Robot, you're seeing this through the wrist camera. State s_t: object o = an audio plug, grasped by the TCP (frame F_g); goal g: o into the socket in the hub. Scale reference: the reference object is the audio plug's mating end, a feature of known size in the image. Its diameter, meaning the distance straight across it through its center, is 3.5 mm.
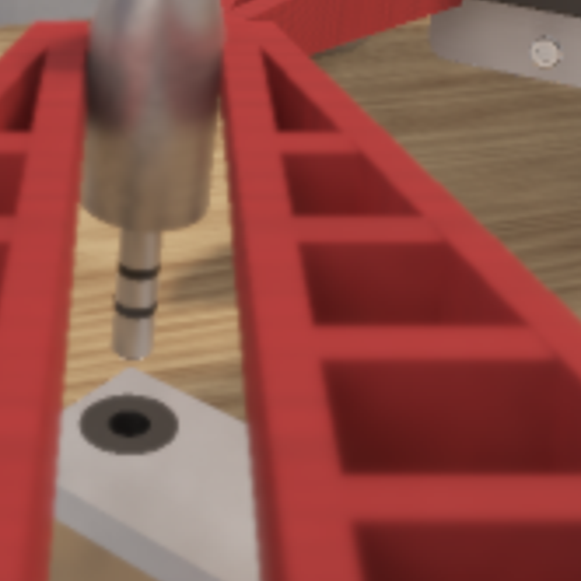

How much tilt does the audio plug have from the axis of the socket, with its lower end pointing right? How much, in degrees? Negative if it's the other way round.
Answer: -3
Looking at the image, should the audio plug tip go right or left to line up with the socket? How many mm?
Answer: 0.1 mm left
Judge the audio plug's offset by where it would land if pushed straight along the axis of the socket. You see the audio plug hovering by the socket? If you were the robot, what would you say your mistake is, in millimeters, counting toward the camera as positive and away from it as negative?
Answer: +2.4 mm
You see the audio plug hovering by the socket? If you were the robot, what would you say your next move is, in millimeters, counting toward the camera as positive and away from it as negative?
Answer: -2.4 mm
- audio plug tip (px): [131, 352]
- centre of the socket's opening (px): [129, 424]
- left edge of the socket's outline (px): [107, 423]
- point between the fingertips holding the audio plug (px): [153, 54]
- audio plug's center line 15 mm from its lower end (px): [144, 188]
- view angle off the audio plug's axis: 57°
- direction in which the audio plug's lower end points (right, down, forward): [-0.08, 0.95, 0.31]
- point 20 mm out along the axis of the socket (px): [133, 215]
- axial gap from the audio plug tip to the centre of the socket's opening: 8.7 mm
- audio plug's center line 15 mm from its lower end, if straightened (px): [134, 188]
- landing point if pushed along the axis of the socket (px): [129, 441]
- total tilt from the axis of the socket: 3°
